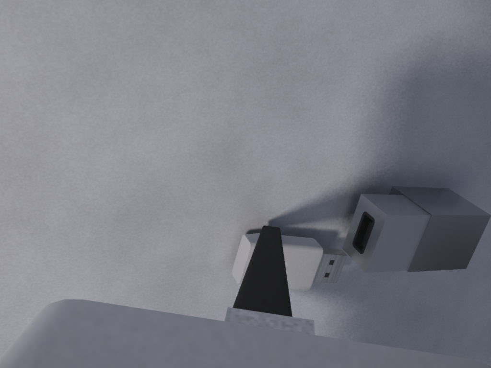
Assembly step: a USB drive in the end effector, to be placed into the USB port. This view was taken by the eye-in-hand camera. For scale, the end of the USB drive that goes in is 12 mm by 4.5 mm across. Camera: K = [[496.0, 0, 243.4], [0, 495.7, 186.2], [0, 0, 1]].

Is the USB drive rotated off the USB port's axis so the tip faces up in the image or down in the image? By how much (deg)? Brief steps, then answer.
Tip at (339,266)
30 mm back along its center line: (267,261)
If it were straight, that would be at (267,269)
The difference has a component of 8.7 px up in the image
At about 2.95 px/mm, that's 8.7 / 2.95 = 2.9 mm
Its back end leans asin(2.9 / 30) = 6° that way, so its tip points down in the image
Answer: 6° down
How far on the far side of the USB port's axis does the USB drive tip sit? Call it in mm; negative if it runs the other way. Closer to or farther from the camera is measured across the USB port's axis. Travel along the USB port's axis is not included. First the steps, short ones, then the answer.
Tip at (339,266), USB port at (363,232)
Gap along the axis ≈ 0.7 mm
Pushed straight in, it lands at (340,266)
Its miss has a component of 24.4 px away from the camera
Scale that way ≈ 1.74 px/mm
Offset = 24.4 / 1.74 = 14.0 mm
Answer: +14.0
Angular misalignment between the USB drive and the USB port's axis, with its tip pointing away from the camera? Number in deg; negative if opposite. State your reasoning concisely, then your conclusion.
Tip at (339,266)
30 mm back along its center line: (267,261)
If it were straight, that would be at (267,269)
The difference has a component of 0.3 px away from the camera
At about 1.37 px/mm, that's 0.3 / 1.37 = 0.2 mm
Its back end leans asin(0.2 / 30) = 0° that way
Answer: 0
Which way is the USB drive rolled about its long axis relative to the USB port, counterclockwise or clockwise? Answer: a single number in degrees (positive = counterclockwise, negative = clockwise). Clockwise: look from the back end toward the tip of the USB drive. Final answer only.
+3
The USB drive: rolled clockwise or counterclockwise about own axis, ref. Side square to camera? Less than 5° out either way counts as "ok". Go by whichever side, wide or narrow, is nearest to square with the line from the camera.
Clockwise
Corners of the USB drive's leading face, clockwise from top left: (341,249), (347,255), (337,283), (331,277)
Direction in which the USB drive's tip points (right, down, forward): [0.91, 0.13, 0.41]
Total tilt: 6°
